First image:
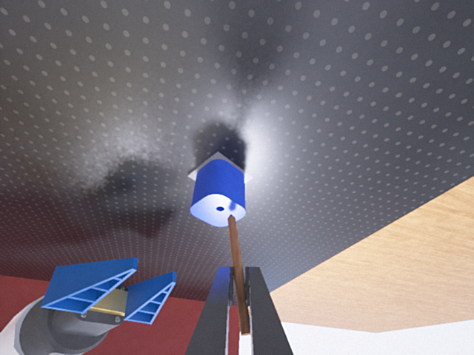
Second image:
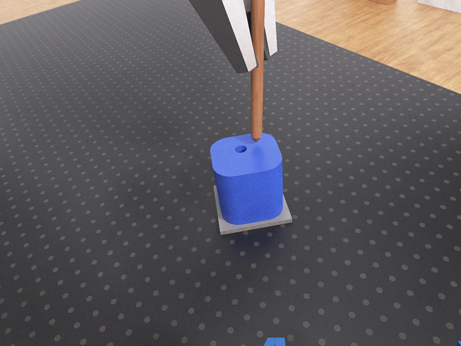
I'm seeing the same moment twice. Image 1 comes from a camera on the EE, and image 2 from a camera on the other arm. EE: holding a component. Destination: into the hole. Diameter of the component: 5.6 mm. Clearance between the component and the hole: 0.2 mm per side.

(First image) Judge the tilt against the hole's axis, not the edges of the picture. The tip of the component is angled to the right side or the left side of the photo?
It is angled to the left side.

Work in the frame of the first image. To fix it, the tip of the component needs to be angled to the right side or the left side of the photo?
It needs to be angled to the right side.

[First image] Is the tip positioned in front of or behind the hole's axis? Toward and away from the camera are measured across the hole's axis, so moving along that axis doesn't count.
Behind

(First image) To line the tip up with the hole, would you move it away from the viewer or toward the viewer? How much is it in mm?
4.1 mm toward
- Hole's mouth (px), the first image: [220, 208]
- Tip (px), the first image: [230, 214]
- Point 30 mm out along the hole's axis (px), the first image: [217, 250]
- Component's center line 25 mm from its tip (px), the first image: [235, 248]
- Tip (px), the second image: [256, 141]
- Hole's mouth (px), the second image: [240, 149]
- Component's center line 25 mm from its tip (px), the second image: [256, 93]
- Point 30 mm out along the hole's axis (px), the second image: [234, 94]
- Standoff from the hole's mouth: 1.5 mm
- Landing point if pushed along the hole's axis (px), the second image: [256, 144]
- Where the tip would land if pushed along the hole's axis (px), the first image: [230, 212]

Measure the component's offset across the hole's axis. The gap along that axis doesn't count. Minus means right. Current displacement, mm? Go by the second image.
-7.9 mm
